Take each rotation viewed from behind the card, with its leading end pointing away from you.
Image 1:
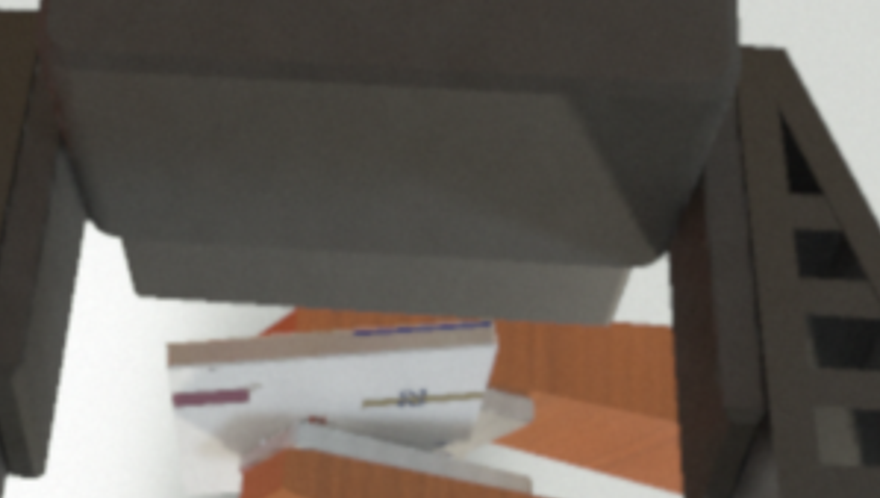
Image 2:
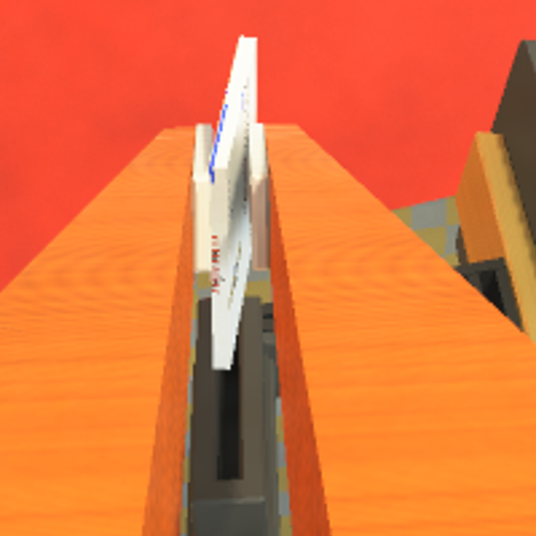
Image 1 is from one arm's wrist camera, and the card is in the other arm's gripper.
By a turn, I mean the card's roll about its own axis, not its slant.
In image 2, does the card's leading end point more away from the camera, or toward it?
away

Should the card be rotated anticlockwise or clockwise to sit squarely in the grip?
anticlockwise

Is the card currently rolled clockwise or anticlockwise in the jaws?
clockwise

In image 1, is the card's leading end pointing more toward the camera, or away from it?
toward
